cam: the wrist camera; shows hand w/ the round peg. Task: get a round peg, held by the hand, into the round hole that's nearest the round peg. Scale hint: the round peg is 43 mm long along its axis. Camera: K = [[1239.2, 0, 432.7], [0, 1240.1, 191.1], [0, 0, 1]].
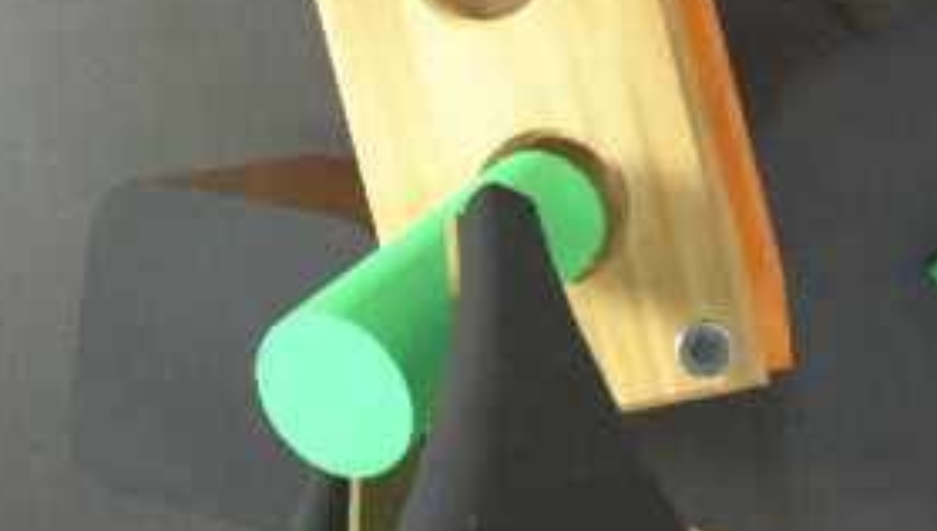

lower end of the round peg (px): [540, 215]
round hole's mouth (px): [549, 207]
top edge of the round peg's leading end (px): [534, 151]
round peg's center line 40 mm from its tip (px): [351, 379]
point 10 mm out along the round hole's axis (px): [533, 217]

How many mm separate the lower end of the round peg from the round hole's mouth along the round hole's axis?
Can't tell exactly when looking along the axis: probably 1 to 15 mm. A side view would help.
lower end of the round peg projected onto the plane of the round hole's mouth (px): [544, 213]

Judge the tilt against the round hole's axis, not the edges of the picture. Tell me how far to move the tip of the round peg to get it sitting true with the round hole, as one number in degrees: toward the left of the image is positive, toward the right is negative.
13°

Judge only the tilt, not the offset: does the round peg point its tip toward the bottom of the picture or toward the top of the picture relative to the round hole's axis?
up

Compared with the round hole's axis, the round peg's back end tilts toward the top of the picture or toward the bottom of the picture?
down

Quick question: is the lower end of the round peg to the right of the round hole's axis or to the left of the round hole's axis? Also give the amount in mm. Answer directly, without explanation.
left, 1 mm

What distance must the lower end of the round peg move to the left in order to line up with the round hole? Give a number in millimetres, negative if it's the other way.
-1
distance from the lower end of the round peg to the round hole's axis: 1 mm
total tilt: 20°
